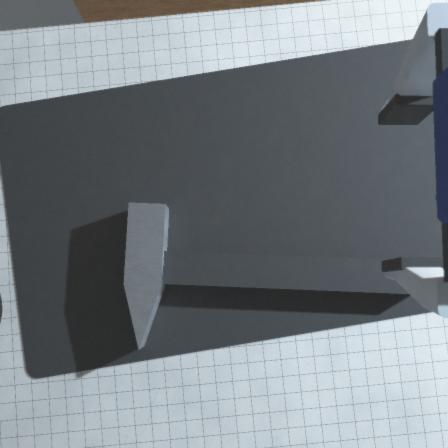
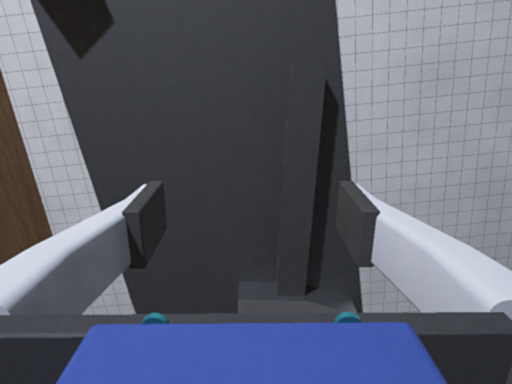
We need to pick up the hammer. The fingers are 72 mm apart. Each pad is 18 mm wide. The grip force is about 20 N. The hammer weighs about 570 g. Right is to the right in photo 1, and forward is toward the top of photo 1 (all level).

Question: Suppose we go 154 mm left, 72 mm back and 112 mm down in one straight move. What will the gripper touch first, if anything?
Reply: Nothing
